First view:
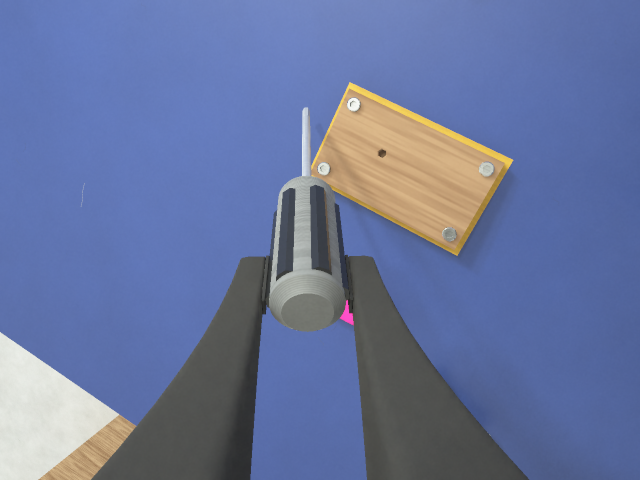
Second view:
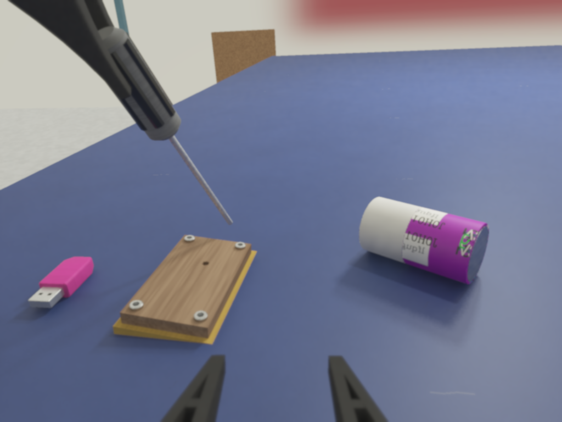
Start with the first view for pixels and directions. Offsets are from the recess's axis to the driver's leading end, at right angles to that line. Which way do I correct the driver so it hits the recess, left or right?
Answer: right
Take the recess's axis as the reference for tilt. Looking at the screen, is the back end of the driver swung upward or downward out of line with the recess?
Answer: downward
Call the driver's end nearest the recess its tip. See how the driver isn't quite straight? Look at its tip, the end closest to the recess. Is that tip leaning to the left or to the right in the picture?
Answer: Left
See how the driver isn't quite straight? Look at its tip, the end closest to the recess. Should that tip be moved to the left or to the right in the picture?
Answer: Right
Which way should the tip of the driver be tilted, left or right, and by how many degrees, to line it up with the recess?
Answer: Right, 16.7 degrees
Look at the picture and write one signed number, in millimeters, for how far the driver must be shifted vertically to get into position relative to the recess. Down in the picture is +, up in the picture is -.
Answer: +20 mm
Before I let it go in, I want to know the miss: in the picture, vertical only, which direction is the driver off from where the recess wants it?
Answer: Up
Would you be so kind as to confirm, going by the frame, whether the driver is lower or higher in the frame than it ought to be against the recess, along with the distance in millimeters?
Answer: Higher, 20 mm
